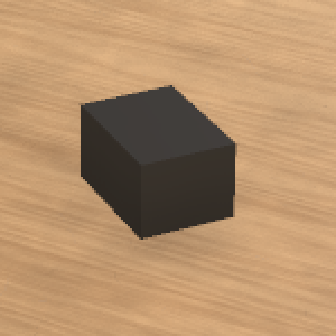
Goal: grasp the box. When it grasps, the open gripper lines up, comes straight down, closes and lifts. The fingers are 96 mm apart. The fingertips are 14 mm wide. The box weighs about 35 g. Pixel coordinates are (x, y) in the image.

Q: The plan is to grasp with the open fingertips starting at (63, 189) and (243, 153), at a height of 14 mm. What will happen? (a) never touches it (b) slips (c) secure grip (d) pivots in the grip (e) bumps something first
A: c
